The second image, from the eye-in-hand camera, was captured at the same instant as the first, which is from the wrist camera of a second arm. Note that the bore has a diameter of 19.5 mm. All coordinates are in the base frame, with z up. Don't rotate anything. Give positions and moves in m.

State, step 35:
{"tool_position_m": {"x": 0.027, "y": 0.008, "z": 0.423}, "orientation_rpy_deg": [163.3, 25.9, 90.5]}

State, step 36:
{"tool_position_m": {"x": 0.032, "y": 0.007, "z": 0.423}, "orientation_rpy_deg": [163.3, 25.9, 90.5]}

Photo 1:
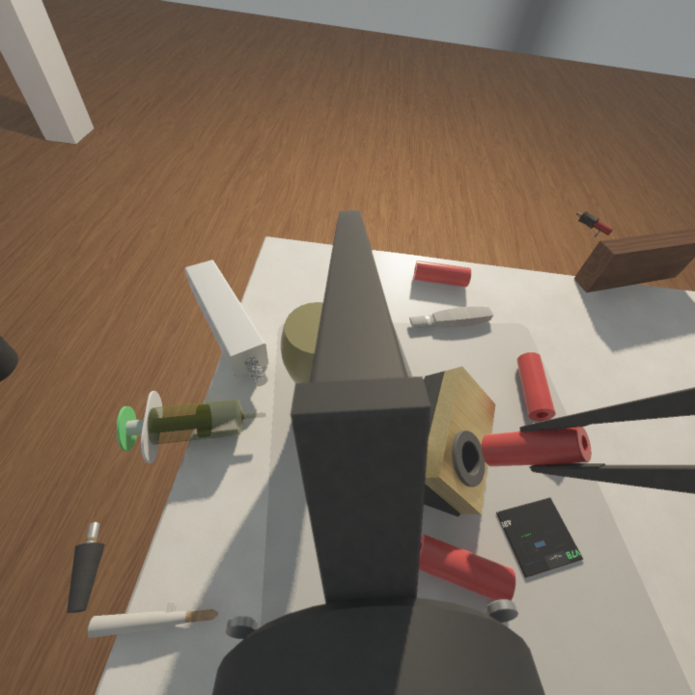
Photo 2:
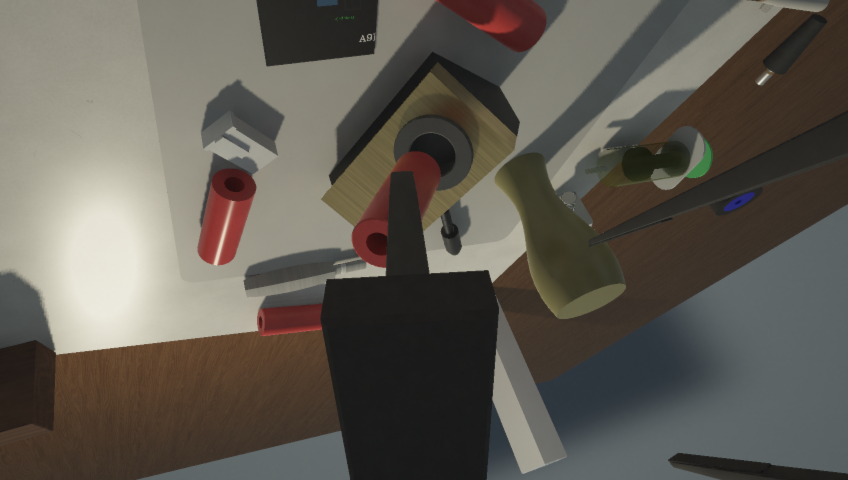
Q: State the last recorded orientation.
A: [163.3, 25.9, 90.5]
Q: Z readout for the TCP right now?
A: 0.423
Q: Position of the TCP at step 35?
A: {"x": 0.027, "y": 0.008, "z": 0.423}
